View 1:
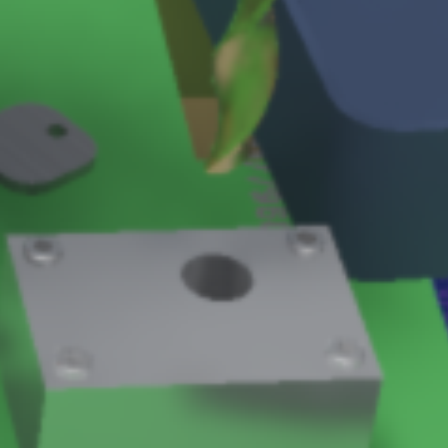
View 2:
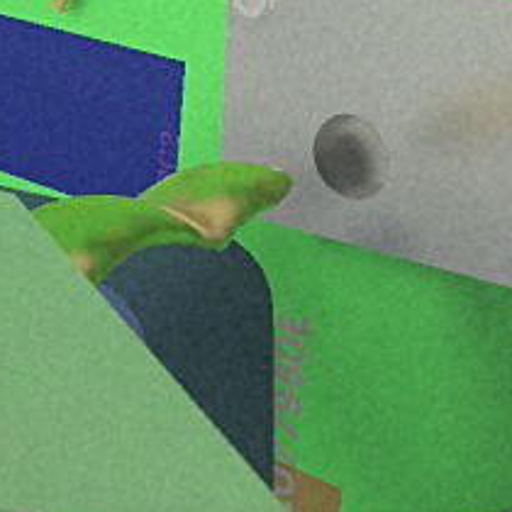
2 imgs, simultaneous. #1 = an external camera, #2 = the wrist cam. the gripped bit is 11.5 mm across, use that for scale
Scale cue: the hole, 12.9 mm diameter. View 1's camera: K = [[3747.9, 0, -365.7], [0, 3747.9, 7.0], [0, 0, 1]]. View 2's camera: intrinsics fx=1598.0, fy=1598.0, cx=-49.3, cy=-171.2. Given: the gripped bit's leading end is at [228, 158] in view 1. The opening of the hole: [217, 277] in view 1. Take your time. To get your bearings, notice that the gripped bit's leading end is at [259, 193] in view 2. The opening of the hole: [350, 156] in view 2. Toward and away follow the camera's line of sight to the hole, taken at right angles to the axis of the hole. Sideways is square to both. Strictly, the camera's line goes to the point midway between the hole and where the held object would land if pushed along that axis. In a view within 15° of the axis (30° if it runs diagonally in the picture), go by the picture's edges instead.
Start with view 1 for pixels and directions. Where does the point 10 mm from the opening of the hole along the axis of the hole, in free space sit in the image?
[224, 234]
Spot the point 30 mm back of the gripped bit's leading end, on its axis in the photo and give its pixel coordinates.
[250, 23]
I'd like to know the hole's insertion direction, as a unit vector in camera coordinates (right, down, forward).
[-0.03, 0.80, 0.59]
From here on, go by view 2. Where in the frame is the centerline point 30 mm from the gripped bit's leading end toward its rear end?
[129, 231]
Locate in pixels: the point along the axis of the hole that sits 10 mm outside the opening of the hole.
[316, 168]
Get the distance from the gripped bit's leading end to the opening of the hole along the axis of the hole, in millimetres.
27.4 mm
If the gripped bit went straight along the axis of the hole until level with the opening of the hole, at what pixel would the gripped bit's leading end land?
[360, 158]
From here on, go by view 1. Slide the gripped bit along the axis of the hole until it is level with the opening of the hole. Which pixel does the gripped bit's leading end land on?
[208, 278]
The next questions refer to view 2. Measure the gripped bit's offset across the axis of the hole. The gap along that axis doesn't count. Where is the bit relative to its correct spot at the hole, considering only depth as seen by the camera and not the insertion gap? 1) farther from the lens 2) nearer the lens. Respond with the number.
2
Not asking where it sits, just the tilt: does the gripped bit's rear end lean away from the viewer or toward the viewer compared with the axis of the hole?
Toward
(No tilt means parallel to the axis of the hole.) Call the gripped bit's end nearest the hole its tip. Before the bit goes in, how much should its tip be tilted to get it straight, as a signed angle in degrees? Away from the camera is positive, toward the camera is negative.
-2°
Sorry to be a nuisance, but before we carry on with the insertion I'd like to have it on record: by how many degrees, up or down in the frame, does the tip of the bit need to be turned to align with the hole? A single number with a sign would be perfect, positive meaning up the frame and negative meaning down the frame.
+2°
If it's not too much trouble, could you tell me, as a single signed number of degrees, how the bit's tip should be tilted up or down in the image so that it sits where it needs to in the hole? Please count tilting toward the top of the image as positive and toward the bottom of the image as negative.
+2°
